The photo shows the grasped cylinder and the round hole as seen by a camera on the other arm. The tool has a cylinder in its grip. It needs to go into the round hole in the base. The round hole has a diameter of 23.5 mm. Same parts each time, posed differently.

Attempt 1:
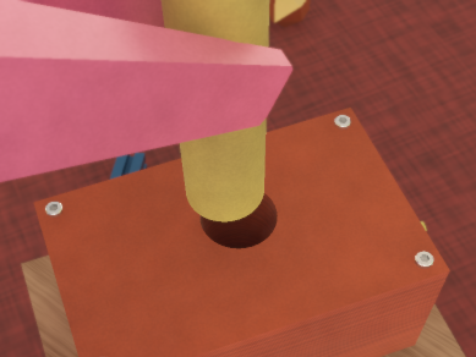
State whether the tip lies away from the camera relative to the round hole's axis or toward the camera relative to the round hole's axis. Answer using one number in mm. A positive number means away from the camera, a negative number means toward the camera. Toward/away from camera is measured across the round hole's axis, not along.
-1.2

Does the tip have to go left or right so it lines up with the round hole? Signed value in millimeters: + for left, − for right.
-3.9

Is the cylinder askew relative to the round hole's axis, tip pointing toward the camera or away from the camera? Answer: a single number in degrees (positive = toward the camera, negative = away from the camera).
-2
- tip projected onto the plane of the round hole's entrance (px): (225, 219)

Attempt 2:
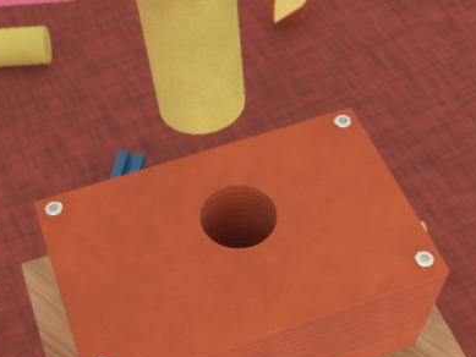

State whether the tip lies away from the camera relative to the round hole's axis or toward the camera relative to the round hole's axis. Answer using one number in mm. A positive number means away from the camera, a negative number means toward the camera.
7.4

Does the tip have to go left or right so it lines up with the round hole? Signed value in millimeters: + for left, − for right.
-9.2

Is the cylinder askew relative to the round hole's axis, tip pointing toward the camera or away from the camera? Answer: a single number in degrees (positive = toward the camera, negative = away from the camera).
4
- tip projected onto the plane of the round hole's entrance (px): (207, 197)

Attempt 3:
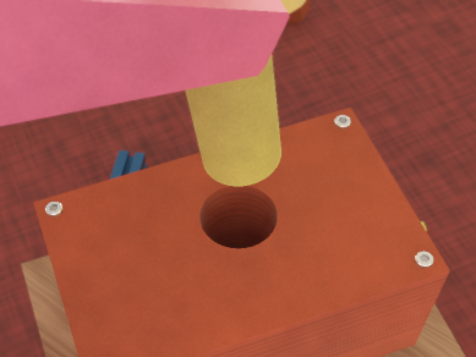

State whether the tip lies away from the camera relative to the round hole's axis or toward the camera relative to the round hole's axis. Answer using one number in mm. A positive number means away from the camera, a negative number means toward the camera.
5.9

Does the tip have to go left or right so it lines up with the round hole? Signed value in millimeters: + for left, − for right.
0.9

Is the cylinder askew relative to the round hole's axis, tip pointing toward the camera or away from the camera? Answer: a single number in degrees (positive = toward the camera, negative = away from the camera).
0
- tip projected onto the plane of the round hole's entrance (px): (241, 200)

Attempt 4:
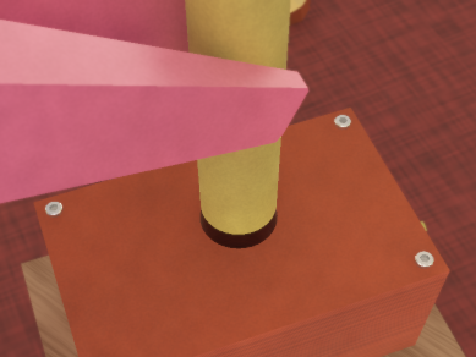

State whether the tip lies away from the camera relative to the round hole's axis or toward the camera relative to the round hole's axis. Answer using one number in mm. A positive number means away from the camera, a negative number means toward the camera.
0.0

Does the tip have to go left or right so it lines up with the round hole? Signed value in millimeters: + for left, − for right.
0.0

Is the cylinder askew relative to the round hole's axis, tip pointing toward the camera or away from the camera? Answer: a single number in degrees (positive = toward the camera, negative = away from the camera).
0
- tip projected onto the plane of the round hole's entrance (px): (238, 216)

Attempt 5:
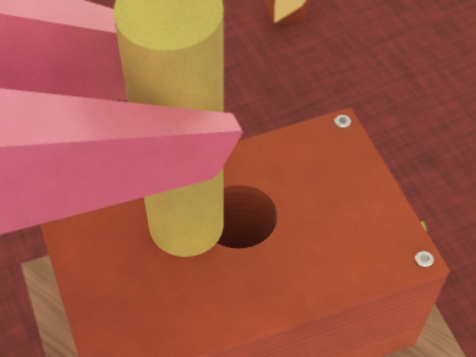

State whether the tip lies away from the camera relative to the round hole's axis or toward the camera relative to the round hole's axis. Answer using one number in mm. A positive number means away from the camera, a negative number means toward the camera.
-2.4

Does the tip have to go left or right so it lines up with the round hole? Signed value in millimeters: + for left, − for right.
-15.9

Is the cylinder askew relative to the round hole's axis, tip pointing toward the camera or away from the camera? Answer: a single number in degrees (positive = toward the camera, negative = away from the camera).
-3
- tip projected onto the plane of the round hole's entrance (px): (186, 225)

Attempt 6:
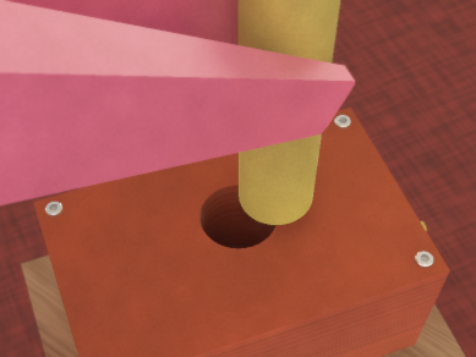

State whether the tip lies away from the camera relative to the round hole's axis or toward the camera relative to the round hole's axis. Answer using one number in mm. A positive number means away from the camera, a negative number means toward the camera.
6.4

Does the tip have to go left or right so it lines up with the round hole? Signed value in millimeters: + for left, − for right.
11.0

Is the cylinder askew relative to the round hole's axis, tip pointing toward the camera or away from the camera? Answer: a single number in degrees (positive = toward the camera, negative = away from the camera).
0
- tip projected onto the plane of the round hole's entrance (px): (275, 199)

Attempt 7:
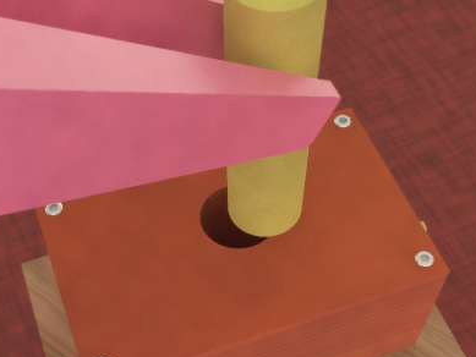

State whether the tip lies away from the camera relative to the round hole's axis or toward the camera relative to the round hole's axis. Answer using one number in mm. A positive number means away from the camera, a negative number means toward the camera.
3.7

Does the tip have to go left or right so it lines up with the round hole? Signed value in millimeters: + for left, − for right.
7.9

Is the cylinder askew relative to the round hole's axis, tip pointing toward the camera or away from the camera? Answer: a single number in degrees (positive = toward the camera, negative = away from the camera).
0
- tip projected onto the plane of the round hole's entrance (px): (264, 206)

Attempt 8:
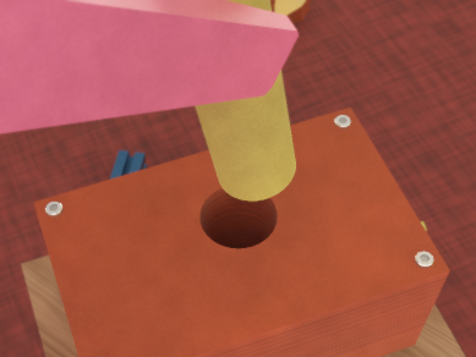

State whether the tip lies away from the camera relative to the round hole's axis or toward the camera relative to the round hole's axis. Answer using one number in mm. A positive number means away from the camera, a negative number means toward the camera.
2.6

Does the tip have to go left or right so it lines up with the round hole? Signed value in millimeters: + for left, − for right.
5.0

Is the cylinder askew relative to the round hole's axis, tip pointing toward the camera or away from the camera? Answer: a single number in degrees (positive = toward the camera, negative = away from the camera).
-2
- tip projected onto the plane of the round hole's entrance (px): (255, 209)
